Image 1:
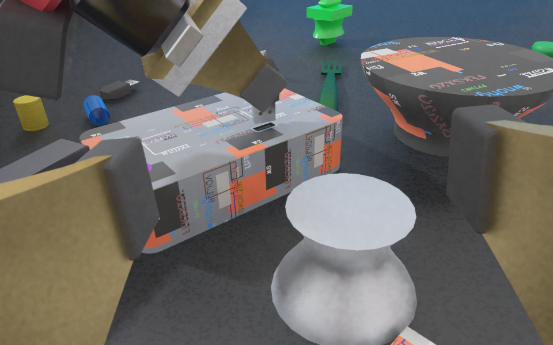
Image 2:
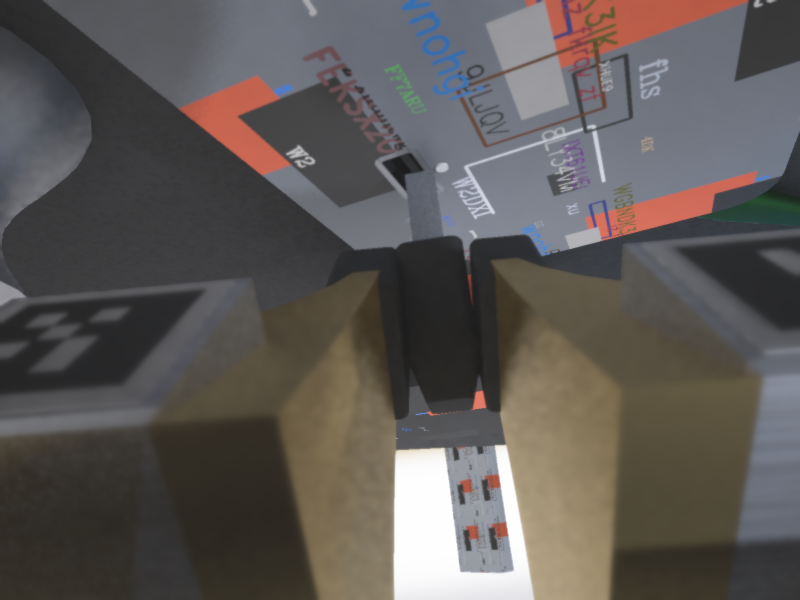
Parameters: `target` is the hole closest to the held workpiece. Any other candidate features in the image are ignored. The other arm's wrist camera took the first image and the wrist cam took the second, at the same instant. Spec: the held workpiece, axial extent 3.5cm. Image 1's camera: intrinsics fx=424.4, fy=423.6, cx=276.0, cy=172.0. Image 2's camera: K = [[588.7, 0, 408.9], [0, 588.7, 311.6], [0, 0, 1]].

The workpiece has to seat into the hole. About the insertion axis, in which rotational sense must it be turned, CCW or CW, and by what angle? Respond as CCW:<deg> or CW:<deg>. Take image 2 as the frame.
CCW:16
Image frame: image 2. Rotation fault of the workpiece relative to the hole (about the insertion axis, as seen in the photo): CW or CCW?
CW
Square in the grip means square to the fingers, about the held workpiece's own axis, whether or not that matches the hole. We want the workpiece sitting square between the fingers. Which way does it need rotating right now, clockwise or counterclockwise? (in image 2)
It needs rotating clockwise, by 3°.
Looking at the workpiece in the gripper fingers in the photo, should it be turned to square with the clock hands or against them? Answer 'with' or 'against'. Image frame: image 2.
with
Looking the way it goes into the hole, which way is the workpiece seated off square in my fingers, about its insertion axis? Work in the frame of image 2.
Counterclockwise
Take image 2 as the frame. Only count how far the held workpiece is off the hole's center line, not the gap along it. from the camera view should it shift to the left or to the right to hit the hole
to the left
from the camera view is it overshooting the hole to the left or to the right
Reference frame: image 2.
to the right
